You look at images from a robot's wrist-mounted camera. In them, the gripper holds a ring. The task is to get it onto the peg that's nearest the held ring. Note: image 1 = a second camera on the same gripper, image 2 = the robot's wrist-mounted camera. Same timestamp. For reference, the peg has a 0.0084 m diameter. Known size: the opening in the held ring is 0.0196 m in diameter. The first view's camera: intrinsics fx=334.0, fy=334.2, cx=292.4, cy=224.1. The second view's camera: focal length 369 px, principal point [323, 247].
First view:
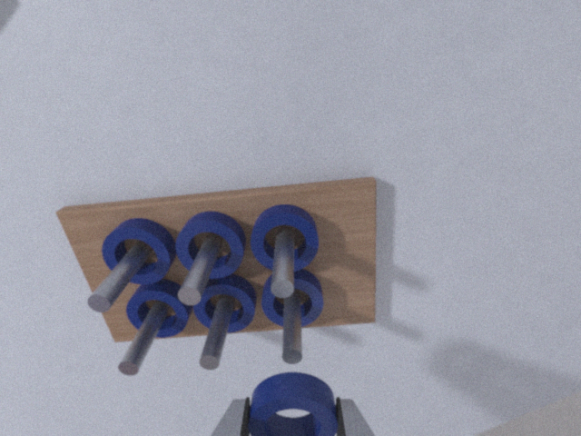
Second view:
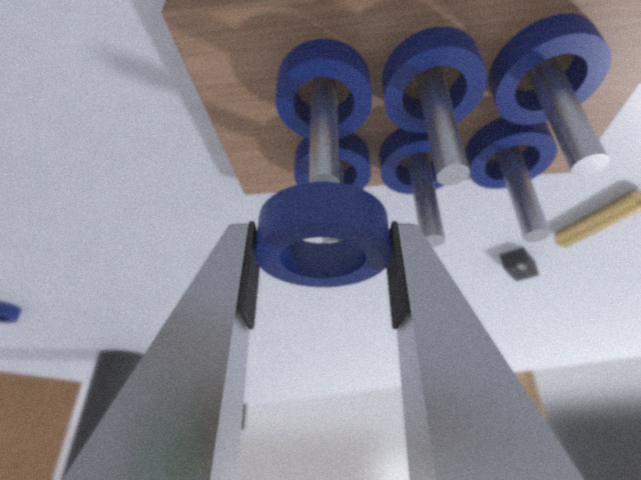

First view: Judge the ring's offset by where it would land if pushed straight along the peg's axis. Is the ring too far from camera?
Yes
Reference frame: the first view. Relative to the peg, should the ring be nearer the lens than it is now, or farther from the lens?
Nearer
